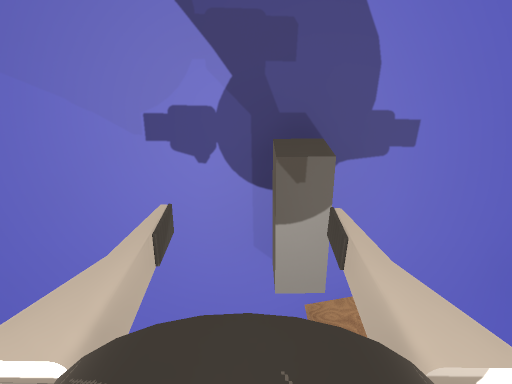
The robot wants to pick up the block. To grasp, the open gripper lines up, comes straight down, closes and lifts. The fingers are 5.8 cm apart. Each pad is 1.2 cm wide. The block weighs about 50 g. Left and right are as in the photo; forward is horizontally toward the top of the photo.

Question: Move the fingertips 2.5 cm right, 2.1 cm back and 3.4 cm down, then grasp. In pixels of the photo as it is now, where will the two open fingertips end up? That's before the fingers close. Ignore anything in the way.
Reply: [244, 223] and [362, 225]

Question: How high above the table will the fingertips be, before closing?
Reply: 2.1 cm

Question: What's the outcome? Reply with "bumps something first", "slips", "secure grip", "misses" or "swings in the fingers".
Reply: secure grip

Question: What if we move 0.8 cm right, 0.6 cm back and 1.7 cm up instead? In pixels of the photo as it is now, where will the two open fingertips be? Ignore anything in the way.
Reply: [187, 257] and [360, 260]

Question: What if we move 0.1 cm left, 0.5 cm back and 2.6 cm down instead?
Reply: [184, 200] and [314, 203]
